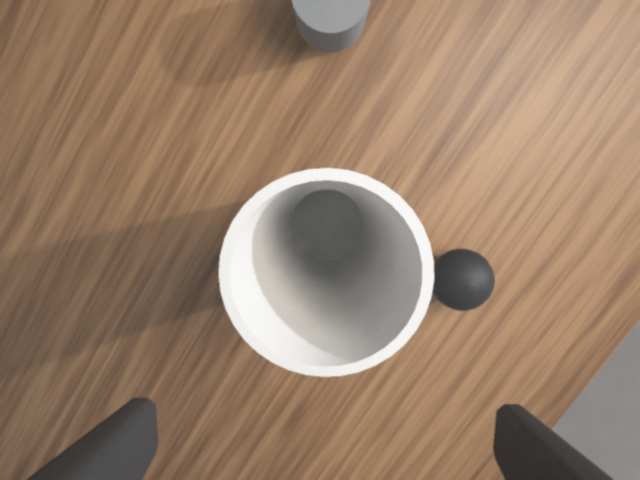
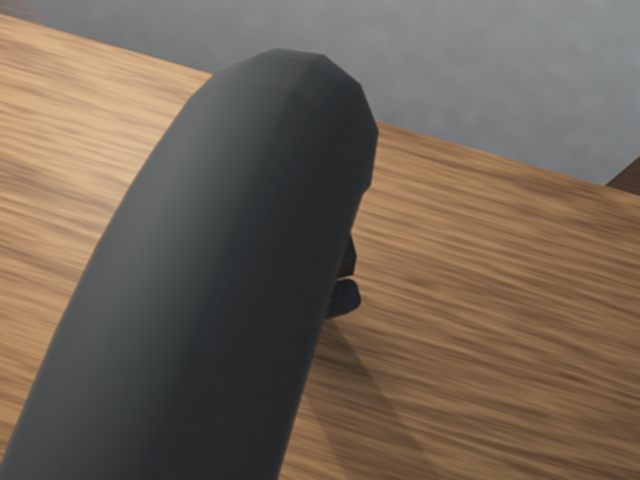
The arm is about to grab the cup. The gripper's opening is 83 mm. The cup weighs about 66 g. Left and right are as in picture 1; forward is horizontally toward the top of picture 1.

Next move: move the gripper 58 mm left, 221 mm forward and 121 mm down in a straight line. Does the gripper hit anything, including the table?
No.
